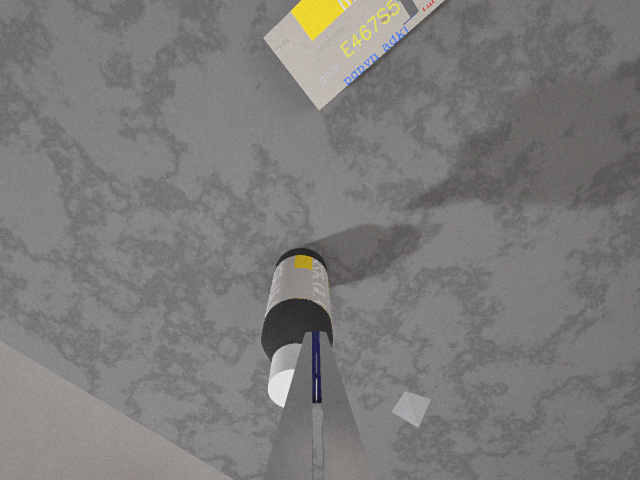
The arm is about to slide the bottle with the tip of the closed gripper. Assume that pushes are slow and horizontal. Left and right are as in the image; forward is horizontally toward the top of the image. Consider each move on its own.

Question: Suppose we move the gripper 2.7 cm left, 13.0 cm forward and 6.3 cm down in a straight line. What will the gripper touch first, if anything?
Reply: Nothing

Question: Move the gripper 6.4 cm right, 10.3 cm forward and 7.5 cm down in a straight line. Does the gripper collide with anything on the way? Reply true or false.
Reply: false
